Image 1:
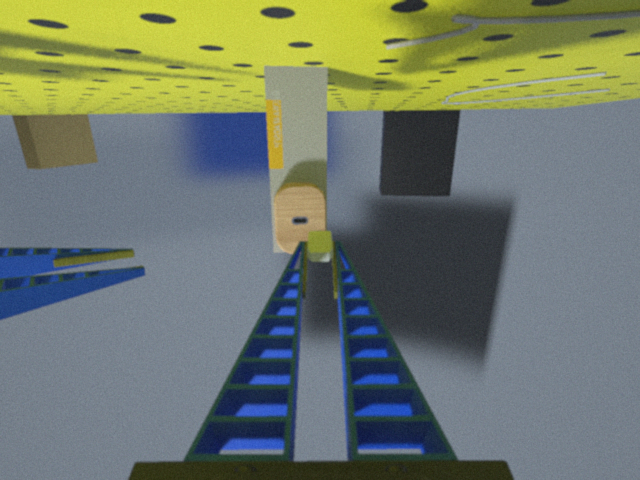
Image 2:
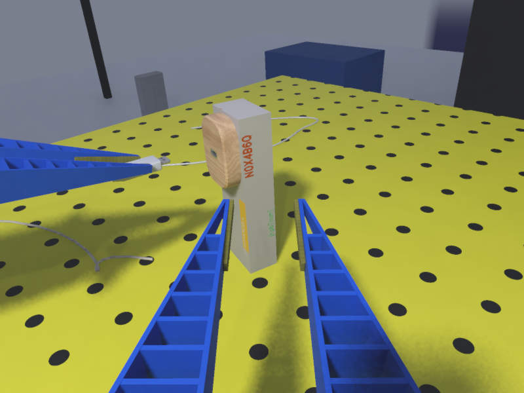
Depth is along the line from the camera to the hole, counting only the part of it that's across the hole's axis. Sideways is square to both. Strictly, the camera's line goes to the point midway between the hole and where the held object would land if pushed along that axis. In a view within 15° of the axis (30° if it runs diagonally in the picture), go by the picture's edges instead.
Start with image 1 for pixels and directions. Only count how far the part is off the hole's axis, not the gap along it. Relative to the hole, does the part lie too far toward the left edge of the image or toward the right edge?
It lies too far toward the right edge.

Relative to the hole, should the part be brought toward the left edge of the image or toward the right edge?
It should be brought toward the left edge.

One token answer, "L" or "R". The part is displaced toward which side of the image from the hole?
R

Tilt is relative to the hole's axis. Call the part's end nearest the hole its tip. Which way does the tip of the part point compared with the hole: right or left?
Right

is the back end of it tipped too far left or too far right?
left

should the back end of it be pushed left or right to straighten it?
right
